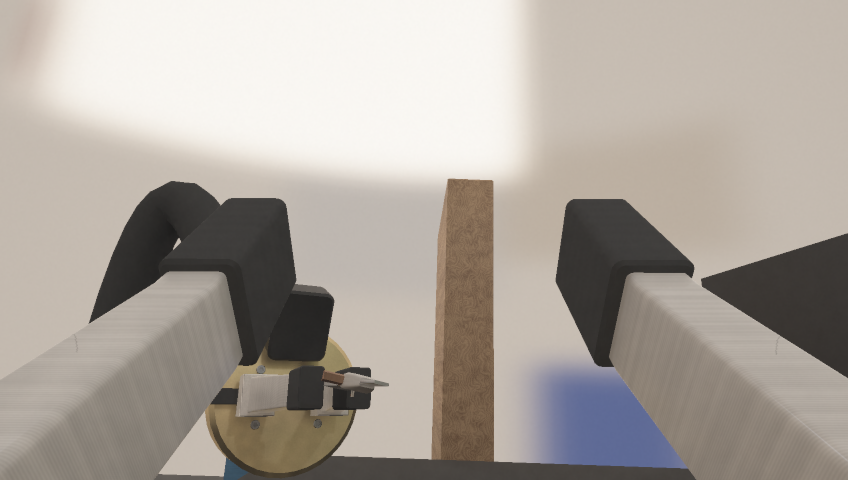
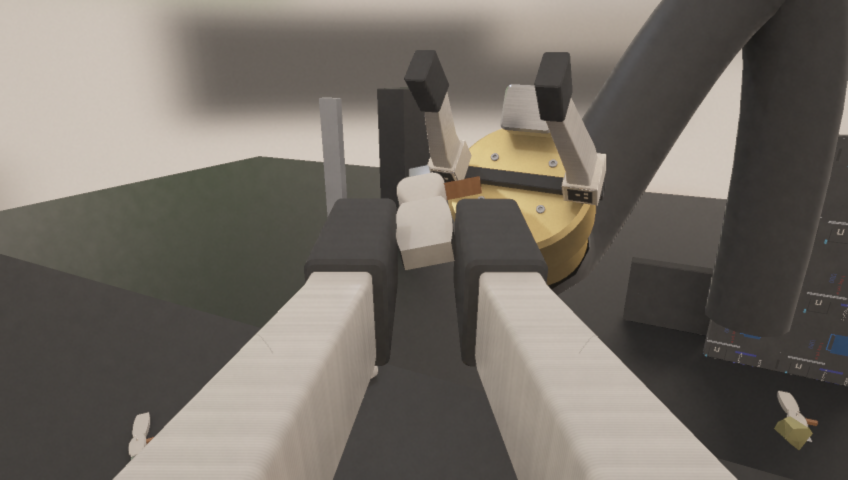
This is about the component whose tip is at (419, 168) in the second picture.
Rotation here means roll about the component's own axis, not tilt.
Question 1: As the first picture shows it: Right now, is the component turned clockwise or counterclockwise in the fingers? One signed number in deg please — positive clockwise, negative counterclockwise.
11.0

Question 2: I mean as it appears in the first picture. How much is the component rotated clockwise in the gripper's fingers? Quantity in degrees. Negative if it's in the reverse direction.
11.0

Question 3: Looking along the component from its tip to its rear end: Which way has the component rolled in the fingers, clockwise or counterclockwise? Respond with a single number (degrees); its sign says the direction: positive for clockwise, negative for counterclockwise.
11.0
